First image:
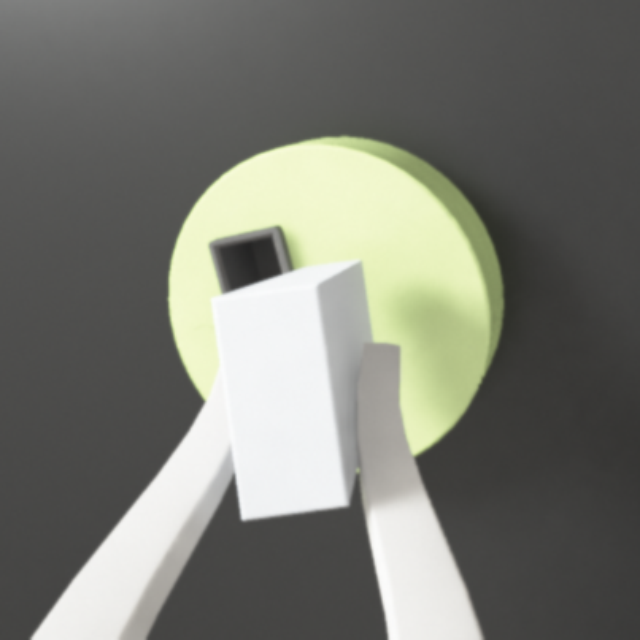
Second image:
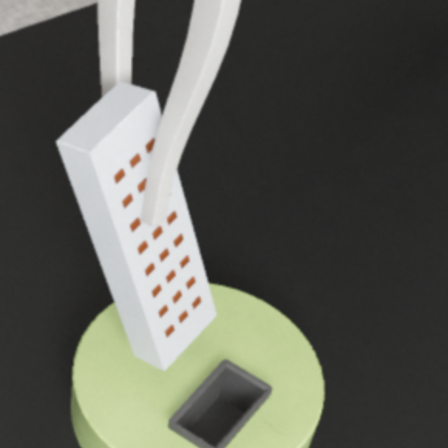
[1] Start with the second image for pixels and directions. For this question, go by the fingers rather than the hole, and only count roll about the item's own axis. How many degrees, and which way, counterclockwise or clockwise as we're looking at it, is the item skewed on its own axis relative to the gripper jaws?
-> 9 degrees counterclockwise
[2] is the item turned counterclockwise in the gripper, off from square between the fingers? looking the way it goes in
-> yes
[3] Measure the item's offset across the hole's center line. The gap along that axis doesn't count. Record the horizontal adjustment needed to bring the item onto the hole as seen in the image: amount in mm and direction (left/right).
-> 24.4 mm right
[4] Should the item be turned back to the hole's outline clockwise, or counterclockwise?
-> counterclockwise
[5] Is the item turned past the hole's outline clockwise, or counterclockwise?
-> clockwise
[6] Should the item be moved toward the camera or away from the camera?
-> toward the camera
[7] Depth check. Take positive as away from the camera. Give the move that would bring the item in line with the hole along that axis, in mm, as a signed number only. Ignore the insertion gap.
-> -21.0
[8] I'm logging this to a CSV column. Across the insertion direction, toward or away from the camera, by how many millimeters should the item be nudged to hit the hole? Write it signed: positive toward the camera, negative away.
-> 21.0
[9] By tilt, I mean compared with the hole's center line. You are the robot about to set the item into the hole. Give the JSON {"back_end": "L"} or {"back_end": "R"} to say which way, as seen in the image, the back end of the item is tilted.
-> {"back_end": "L"}
